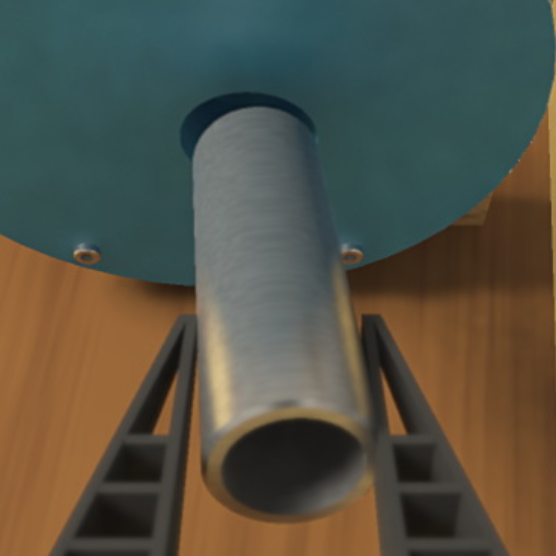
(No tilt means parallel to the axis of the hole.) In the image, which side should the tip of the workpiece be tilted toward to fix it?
Right
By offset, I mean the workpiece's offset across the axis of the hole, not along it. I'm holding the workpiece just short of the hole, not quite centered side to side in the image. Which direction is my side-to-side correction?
Leftward.
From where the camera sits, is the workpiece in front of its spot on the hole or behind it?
in front
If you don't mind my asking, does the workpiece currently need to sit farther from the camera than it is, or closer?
farther
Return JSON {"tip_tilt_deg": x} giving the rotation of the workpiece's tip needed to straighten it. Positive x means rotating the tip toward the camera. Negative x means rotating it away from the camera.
{"tip_tilt_deg": 21}
